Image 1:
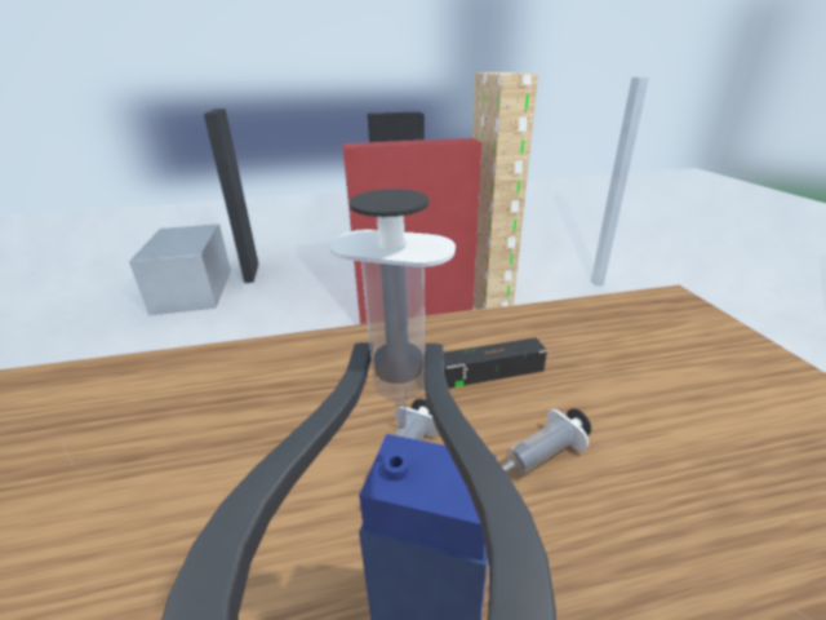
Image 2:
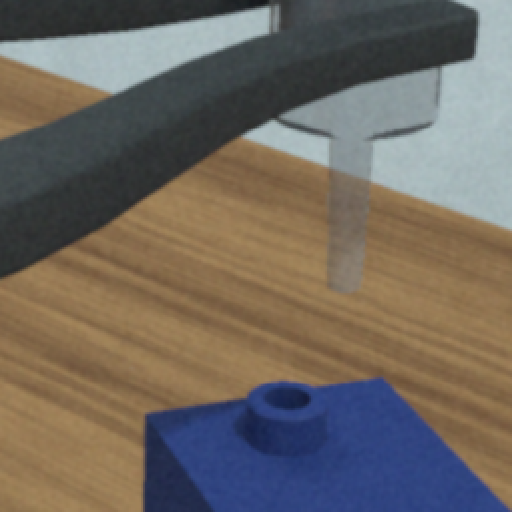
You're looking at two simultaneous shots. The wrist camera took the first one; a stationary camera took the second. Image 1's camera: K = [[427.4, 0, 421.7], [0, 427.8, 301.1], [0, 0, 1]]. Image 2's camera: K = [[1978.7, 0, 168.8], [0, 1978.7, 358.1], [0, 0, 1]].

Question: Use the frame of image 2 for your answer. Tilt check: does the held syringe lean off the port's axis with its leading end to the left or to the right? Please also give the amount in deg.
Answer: Right, 1°
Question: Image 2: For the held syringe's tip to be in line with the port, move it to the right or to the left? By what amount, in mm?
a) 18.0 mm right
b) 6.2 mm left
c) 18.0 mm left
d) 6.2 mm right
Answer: b
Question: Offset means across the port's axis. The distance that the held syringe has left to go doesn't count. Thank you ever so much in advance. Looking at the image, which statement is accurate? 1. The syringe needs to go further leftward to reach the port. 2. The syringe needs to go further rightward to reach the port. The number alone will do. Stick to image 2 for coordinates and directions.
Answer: 1
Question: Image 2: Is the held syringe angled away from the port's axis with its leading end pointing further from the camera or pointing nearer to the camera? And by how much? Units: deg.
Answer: 0°
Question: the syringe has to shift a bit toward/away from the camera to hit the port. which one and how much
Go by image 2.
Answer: toward, 1.5 mm
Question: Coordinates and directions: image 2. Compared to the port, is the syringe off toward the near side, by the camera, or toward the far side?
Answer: Toward the far side, 1.5 mm.
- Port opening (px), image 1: (395, 461)
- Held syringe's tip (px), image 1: (401, 424)
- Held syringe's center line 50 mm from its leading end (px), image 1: (396, 325)
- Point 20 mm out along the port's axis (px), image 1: (393, 427)
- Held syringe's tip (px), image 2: (343, 285)
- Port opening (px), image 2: (287, 398)
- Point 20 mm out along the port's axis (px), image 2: (295, 256)
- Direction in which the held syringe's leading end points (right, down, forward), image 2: [-0.01, 0.89, 0.46]
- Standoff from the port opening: 15.8 mm
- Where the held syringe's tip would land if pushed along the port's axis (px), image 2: (335, 396)
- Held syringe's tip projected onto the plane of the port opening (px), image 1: (403, 451)
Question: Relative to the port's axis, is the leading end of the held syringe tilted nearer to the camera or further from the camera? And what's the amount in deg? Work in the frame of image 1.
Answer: Further, 1°
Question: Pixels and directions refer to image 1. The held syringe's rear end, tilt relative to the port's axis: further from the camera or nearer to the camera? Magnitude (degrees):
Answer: Nearer, 1°
